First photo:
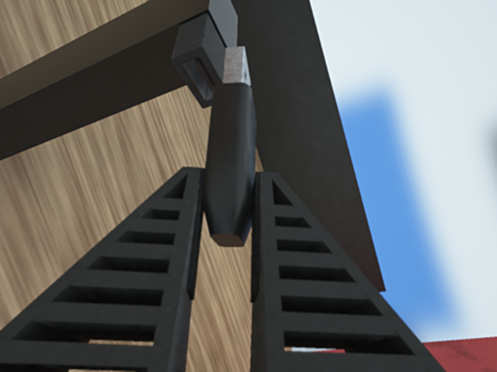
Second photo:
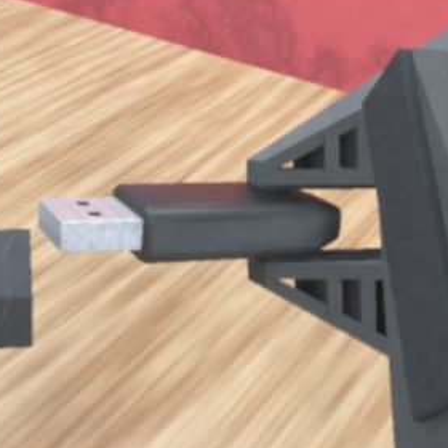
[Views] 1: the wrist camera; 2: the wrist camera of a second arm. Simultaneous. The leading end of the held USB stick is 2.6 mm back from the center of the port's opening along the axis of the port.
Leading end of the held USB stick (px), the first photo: (238, 65)
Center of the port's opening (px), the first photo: (202, 80)
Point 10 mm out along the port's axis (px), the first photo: (199, 103)
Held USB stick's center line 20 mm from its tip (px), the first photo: (234, 133)
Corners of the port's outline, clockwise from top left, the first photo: (181, 64), (198, 56), (221, 95), (205, 101)
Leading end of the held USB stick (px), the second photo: (49, 225)
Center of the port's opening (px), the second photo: (31, 285)
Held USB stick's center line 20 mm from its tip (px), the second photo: (178, 220)
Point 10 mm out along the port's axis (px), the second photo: (98, 283)
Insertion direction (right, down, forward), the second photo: [-1.00, 0.02, -0.07]
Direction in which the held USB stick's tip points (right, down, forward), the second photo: [-0.95, -0.02, -0.31]
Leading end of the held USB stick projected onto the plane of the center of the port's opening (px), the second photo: (30, 225)
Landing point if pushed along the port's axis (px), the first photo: (238, 60)

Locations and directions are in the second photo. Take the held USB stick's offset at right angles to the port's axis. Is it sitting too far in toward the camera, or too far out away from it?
Too far in toward the camera

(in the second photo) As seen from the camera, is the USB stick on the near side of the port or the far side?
near

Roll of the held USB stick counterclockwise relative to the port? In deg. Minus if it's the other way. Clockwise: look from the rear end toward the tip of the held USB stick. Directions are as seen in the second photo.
-16.0

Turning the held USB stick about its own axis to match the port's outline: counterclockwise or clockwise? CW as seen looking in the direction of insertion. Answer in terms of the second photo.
Counterclockwise

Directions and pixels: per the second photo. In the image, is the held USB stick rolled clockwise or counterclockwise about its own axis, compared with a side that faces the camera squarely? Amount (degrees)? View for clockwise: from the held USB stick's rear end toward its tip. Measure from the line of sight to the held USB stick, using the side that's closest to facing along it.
17.5° counterclockwise

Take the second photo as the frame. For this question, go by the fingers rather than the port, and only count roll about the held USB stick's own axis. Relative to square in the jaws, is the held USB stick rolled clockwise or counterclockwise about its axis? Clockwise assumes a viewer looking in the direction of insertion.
Counterclockwise

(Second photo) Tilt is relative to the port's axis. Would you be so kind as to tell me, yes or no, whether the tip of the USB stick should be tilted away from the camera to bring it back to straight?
Yes

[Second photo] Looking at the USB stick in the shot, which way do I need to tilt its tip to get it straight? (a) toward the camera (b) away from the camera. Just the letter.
b

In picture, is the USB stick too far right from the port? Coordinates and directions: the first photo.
Yes

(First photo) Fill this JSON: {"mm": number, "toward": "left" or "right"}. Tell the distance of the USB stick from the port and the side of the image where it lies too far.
{"mm": 9.0, "toward": "right"}
